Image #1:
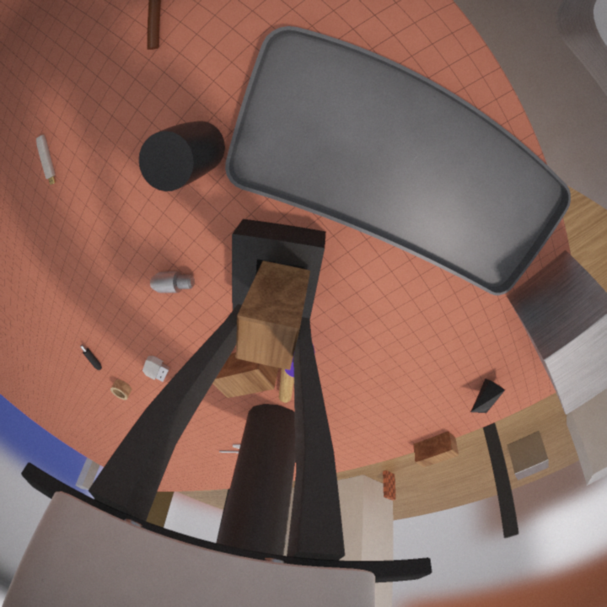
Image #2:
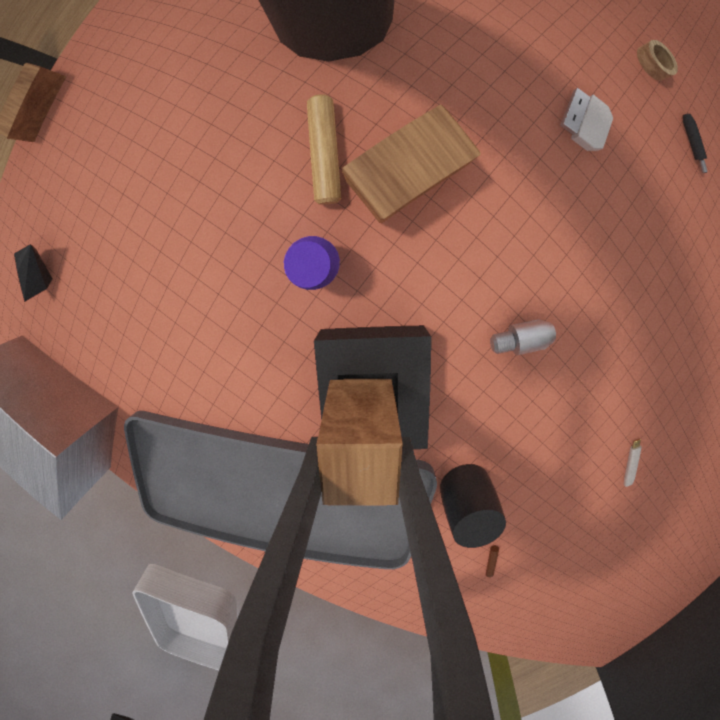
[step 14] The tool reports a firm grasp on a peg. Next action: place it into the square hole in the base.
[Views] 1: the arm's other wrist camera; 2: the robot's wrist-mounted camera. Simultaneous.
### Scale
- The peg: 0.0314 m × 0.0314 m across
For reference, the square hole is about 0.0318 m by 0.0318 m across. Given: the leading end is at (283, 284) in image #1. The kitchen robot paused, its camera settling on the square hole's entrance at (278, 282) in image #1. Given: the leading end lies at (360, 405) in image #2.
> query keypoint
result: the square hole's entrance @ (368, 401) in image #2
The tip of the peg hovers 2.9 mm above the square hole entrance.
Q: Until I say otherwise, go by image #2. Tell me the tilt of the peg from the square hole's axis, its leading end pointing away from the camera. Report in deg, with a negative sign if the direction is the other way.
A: -2

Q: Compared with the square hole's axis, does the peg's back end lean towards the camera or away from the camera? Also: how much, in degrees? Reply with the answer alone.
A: away, 2°

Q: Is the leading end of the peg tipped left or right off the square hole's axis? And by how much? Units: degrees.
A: left, 1°

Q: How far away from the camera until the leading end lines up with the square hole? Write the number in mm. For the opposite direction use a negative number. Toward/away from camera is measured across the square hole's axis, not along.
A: -1

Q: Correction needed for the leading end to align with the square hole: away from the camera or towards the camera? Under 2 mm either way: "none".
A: none
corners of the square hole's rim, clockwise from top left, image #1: (256, 259), (304, 266), (297, 303), (254, 296)
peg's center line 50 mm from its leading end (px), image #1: (268, 332)
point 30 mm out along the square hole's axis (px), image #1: (270, 309)
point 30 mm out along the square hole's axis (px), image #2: (368, 428)
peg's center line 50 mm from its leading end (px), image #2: (360, 462)
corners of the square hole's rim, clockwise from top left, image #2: (337, 375), (397, 372), (398, 426), (341, 427)
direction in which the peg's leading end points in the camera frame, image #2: [0.02, -0.39, 0.92]
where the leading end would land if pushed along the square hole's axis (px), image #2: (361, 403)
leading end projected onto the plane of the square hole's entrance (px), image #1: (284, 282)
